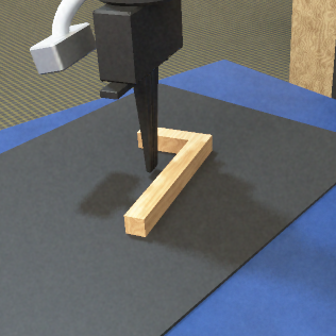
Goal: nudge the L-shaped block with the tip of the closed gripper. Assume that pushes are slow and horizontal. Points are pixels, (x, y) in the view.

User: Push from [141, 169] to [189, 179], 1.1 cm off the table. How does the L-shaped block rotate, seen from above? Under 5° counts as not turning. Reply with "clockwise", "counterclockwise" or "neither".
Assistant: counterclockwise
